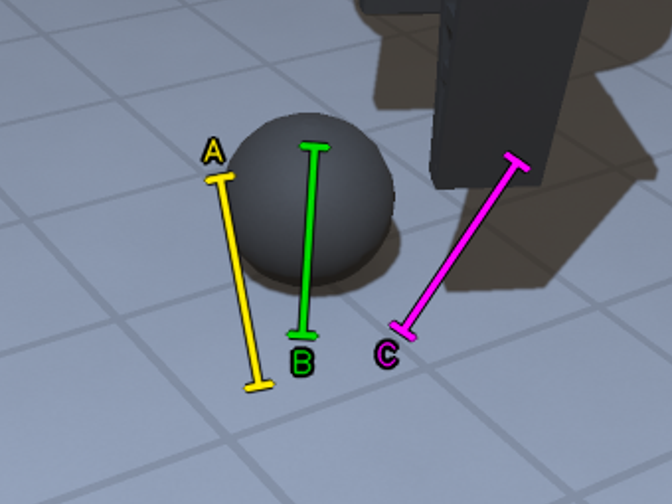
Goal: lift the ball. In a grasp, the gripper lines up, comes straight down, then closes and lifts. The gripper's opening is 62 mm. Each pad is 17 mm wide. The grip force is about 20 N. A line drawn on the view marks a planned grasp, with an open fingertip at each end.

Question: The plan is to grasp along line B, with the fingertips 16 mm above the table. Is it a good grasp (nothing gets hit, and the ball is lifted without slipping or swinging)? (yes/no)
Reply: yes
